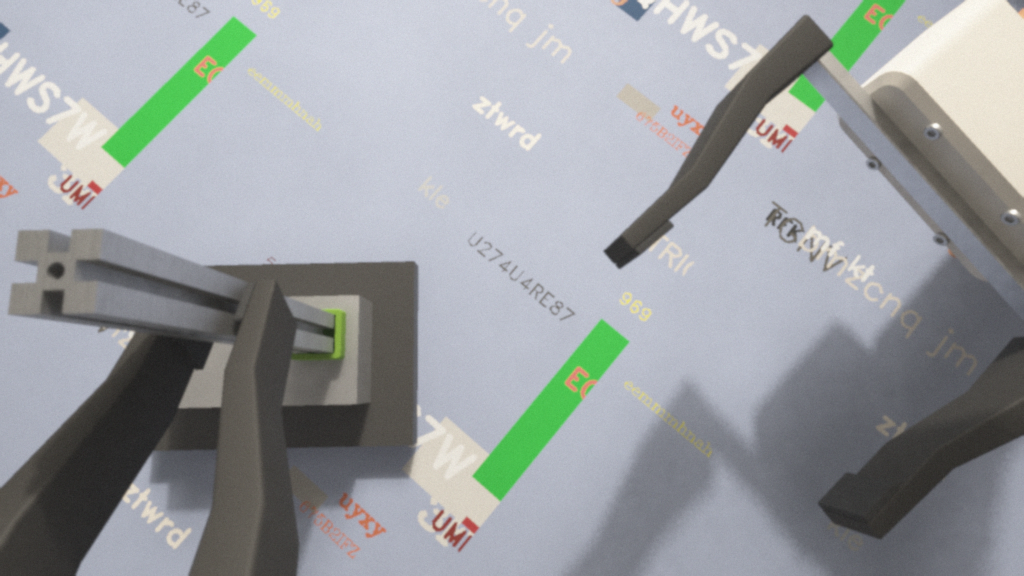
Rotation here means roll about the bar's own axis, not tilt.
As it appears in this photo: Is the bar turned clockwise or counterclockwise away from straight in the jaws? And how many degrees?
3 degrees clockwise
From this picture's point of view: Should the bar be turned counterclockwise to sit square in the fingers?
Yes
